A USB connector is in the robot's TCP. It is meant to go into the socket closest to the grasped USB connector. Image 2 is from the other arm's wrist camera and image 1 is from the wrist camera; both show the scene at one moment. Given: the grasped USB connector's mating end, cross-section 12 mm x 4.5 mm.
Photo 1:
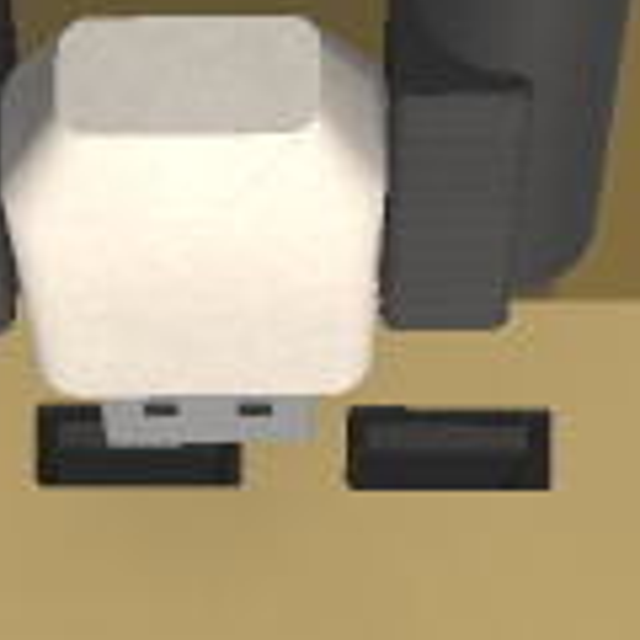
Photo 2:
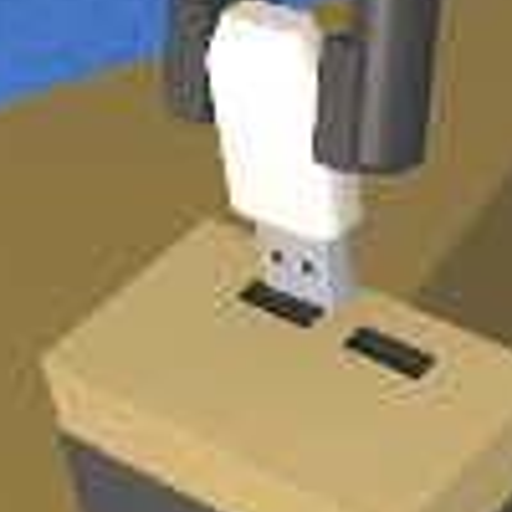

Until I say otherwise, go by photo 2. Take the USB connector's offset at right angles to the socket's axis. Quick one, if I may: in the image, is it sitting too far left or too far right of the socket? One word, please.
right
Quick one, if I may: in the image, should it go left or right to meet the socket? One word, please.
left
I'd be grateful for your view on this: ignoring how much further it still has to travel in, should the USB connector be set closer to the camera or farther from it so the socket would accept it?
farther
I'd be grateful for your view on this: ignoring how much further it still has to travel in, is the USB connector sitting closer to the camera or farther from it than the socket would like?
closer
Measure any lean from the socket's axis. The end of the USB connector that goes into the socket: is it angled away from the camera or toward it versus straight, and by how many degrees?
Toward the camera, 8°
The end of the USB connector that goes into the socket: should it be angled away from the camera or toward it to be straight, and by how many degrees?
Away from the camera, 8°
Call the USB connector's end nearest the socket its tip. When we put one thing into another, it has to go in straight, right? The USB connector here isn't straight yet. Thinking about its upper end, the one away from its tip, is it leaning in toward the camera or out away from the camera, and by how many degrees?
Out away from the camera, 8 degrees.
